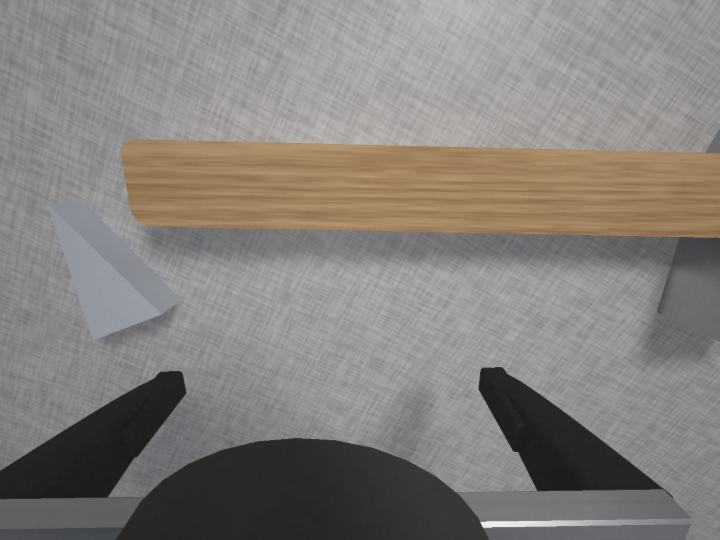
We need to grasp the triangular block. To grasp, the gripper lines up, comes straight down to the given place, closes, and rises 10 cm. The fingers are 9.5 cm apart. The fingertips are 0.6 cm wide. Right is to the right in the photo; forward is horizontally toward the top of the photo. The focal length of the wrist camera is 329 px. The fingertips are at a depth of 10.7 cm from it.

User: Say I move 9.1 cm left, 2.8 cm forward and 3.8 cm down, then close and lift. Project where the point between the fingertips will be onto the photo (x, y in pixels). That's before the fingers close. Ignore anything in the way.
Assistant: (113, 266)

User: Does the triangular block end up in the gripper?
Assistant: Yes
